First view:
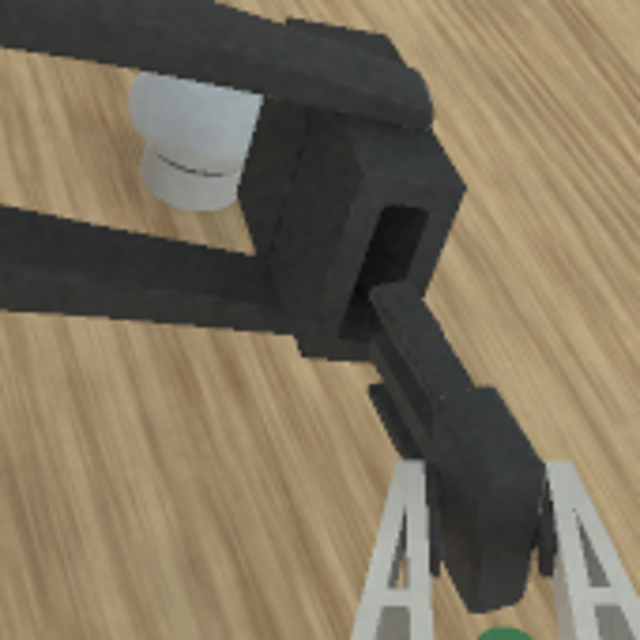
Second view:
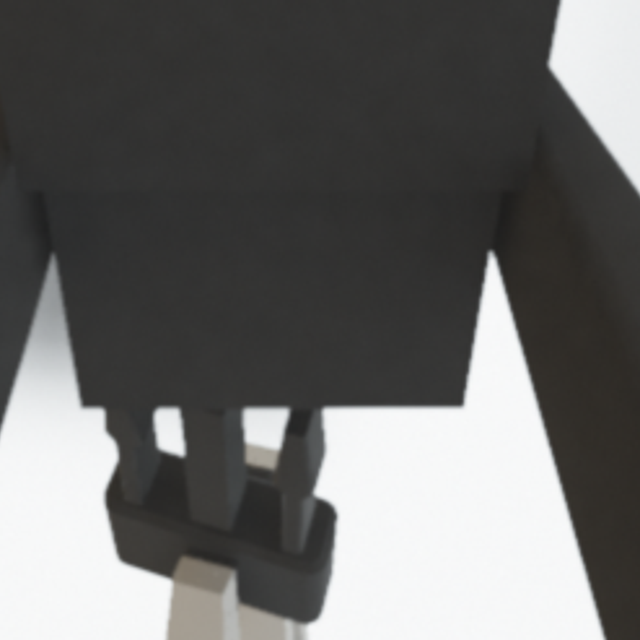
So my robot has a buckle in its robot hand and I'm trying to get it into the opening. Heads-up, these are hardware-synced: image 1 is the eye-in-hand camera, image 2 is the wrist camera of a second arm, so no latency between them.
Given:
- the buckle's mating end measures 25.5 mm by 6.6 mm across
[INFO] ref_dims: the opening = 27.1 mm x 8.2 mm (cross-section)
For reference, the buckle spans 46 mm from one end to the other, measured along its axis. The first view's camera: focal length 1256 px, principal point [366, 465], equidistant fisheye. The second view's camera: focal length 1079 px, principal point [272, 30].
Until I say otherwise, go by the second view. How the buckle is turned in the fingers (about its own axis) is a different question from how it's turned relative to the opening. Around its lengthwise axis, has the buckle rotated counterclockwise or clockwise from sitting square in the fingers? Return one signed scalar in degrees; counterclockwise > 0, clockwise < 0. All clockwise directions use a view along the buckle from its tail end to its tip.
-1

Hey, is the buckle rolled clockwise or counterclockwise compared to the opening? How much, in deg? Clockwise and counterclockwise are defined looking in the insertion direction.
Counterclockwise, 17°

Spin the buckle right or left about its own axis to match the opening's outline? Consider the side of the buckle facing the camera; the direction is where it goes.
Right

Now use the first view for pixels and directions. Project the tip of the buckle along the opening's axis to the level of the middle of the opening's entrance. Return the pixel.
[375, 309]

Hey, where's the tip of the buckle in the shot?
[388, 339]

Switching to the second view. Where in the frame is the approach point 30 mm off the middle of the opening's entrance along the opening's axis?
[272, 503]

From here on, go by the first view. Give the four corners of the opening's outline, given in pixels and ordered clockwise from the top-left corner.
[383, 202], [431, 209], [380, 344], [335, 339]

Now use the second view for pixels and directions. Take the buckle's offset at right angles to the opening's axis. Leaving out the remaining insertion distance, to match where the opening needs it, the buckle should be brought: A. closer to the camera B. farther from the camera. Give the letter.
A

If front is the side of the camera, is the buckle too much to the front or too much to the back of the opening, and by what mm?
Too much to the back, 1.2 mm.

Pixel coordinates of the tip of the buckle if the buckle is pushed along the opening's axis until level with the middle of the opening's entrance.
[208, 329]

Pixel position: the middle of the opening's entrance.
[272, 337]

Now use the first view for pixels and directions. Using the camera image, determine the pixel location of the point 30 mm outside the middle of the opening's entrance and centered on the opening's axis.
[434, 393]

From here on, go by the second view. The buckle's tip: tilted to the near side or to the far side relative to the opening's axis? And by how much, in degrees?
Near side, 6°

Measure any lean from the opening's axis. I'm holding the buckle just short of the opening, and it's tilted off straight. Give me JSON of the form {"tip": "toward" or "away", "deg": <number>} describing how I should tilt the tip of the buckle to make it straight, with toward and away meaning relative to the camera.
{"tip": "away", "deg": 6}

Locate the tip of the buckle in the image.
[210, 380]

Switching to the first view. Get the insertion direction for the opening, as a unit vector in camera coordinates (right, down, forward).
[-0.24, -0.68, 0.69]

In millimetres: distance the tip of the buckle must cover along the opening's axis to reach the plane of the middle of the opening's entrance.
8.2 mm

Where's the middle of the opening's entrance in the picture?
[382, 276]

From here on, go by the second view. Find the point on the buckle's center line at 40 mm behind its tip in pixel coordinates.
[222, 541]

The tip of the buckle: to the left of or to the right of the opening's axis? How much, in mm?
Left, 6.6 mm

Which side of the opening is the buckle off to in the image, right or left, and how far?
Left, 6.6 mm

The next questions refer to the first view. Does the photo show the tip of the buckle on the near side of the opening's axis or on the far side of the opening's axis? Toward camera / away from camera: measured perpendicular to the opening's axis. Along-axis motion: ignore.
Far side
